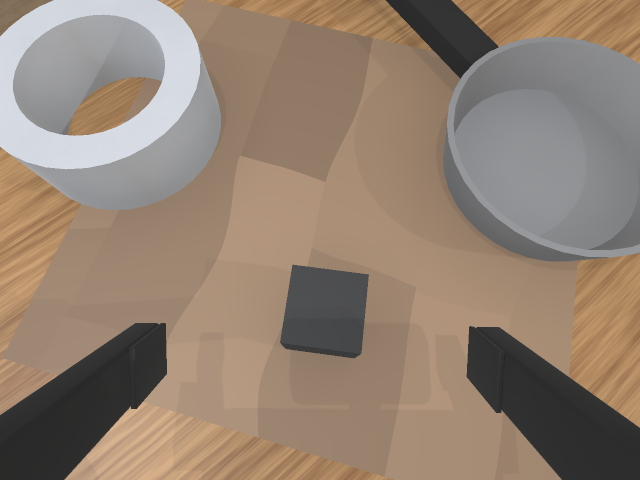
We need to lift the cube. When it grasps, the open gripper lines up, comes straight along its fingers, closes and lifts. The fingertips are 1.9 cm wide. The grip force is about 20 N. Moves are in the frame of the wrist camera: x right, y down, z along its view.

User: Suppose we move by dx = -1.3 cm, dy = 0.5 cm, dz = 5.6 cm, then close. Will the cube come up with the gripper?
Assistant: Yes.

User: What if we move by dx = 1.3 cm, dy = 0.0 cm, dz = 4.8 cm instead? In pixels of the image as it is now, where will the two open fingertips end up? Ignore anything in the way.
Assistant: (232, 321) and (457, 323)

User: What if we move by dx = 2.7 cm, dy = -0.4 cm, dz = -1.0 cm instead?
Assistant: (238, 342) and (560, 346)
